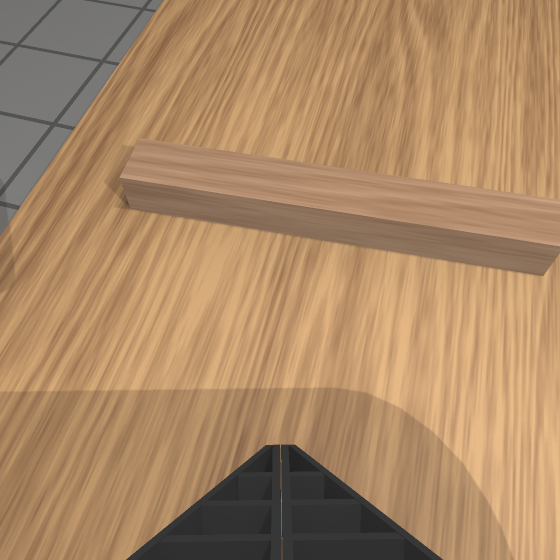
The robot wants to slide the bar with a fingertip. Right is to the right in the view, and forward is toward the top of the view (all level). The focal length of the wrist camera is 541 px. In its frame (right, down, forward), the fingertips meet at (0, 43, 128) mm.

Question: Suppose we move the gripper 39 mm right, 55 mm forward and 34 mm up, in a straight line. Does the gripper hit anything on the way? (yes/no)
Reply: no

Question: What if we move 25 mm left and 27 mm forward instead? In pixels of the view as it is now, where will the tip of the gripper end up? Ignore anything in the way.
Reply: (184, 358)
